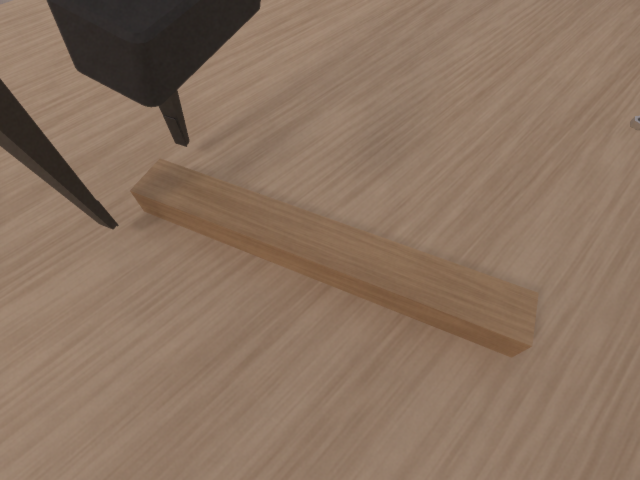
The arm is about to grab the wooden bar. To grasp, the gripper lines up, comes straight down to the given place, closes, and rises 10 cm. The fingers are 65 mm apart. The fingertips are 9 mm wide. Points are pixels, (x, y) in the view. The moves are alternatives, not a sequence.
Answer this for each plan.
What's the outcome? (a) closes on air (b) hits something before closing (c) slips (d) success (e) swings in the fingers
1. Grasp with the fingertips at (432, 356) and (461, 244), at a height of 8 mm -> d
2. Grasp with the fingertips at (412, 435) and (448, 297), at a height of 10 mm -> b
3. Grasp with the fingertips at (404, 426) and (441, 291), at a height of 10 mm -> b
